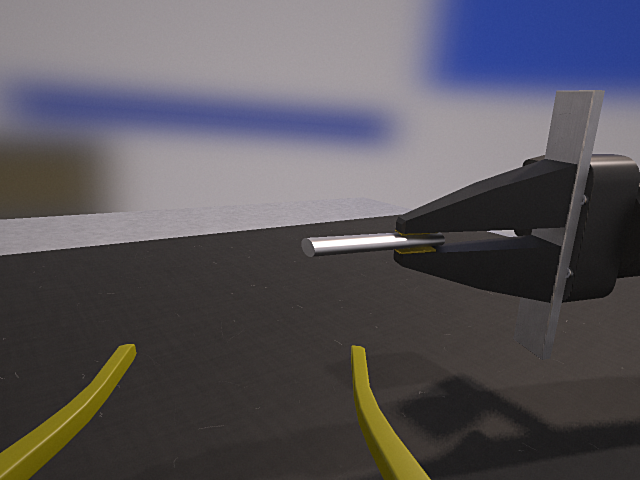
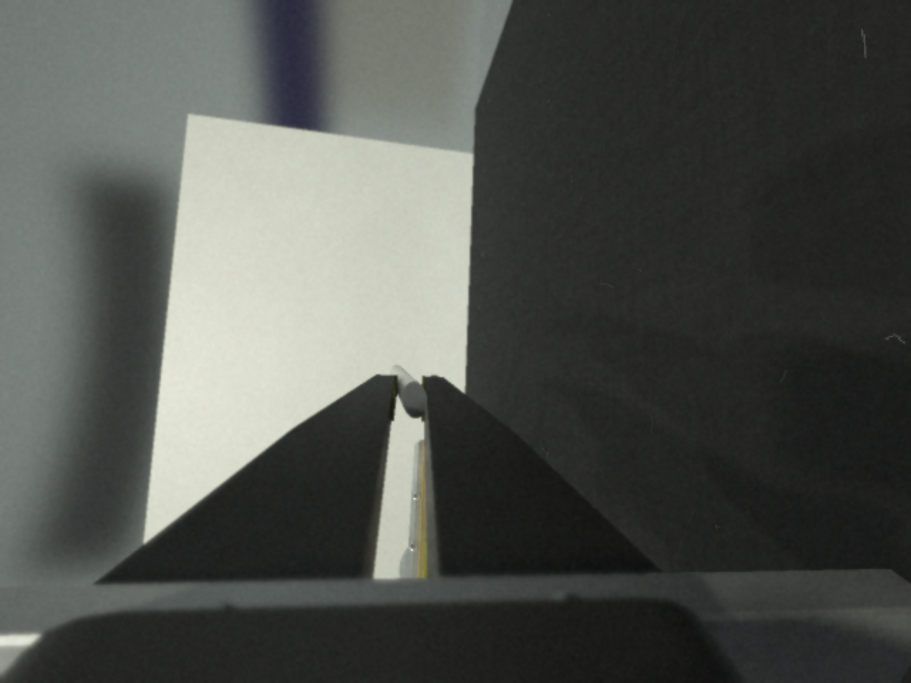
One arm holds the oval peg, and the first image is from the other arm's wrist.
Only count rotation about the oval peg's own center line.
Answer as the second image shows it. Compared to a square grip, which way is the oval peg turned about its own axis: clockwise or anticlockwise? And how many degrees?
anticlockwise, 10°

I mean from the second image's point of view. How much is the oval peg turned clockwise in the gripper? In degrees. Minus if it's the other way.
-10
